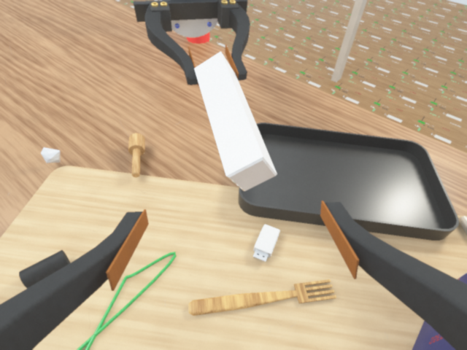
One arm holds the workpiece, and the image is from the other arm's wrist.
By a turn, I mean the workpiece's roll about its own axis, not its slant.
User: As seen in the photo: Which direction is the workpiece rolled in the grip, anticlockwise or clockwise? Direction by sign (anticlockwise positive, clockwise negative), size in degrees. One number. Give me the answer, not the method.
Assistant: 31
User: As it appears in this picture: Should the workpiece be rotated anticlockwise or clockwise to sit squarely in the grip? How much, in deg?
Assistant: Clockwise, 31°
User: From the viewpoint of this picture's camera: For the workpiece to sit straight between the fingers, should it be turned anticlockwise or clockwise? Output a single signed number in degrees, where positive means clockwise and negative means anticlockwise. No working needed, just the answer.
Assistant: 31
